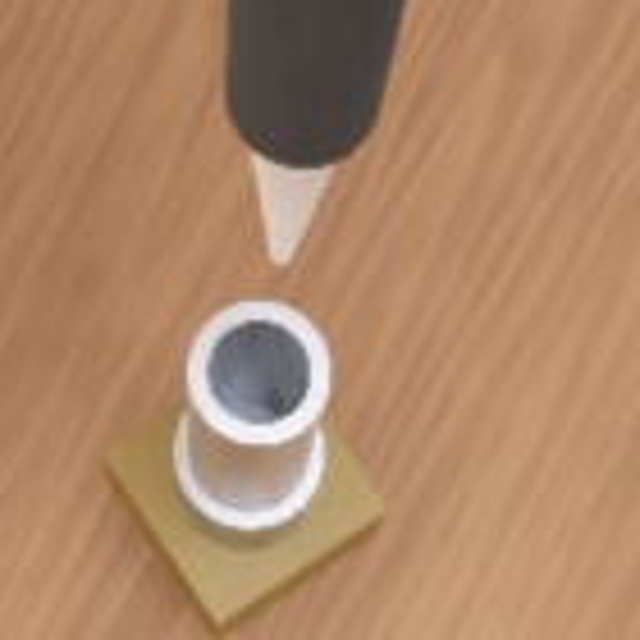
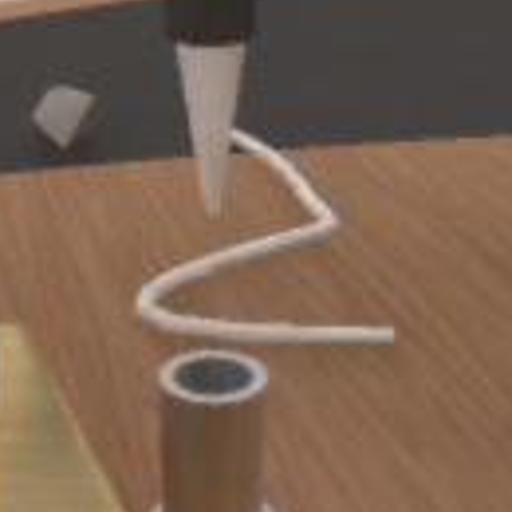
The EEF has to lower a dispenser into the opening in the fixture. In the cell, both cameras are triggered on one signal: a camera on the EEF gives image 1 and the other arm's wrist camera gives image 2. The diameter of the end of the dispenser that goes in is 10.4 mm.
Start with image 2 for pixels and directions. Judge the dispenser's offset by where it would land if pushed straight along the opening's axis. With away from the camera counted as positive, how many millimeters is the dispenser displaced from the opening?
1.3 mm
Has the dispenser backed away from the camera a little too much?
Yes
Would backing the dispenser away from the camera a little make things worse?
Yes
